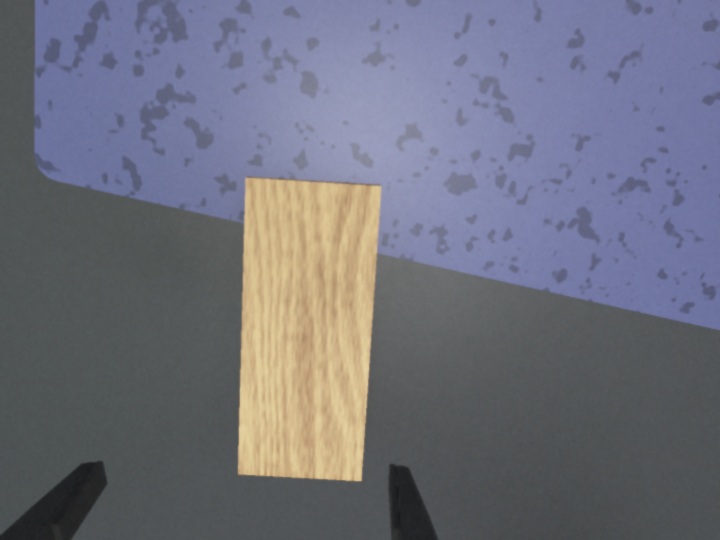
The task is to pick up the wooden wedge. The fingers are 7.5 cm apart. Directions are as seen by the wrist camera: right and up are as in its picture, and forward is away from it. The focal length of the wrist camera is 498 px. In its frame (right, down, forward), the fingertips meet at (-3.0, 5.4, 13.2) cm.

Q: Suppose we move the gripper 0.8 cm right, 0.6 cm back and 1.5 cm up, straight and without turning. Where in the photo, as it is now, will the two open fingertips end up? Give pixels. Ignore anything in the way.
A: (127, 420) and (423, 424)

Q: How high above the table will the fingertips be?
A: 8.1 cm

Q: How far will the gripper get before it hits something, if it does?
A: All the way

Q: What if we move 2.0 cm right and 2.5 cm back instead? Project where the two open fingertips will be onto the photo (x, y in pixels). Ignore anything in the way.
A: (140, 519) and (490, 524)

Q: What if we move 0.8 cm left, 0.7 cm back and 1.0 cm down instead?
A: (59, 523) and (356, 527)
